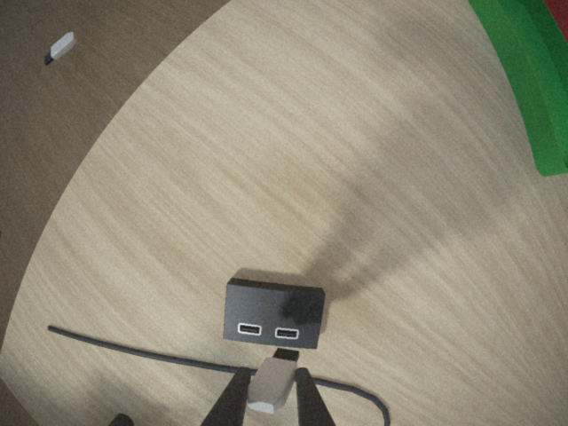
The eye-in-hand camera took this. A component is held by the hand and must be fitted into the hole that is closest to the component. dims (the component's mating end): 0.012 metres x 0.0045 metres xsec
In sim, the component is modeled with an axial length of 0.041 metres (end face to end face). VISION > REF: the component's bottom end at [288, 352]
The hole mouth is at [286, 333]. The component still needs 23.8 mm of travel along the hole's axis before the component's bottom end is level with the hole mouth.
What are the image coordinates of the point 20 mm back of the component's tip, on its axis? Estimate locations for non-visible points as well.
[276, 376]

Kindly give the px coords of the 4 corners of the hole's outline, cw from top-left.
[277, 329], [297, 331], [296, 337], [276, 335]

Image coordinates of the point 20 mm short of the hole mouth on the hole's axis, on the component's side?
[287, 348]

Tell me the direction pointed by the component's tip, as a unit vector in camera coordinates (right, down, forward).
[0.30, -0.17, 0.94]

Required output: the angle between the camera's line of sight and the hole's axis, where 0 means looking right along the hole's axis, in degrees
25

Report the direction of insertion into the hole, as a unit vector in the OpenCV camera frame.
[0.00, 0.01, 1.00]

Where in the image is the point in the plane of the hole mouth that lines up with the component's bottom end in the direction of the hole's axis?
[287, 334]

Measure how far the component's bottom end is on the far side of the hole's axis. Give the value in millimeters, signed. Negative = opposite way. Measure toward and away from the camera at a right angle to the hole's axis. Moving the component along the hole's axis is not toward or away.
0.4

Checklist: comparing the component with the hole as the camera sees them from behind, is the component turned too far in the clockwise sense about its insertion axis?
No

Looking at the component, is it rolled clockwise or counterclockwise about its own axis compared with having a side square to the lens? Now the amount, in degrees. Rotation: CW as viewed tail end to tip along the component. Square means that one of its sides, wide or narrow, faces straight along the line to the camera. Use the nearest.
20° counterclockwise

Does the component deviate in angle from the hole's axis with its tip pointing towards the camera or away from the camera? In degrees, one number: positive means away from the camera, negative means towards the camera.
-10

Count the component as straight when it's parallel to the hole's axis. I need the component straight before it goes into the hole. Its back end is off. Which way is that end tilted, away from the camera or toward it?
Away from the camera.

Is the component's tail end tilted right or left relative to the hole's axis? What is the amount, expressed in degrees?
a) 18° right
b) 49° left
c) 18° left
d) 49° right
c

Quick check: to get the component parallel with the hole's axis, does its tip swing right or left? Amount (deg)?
18° left
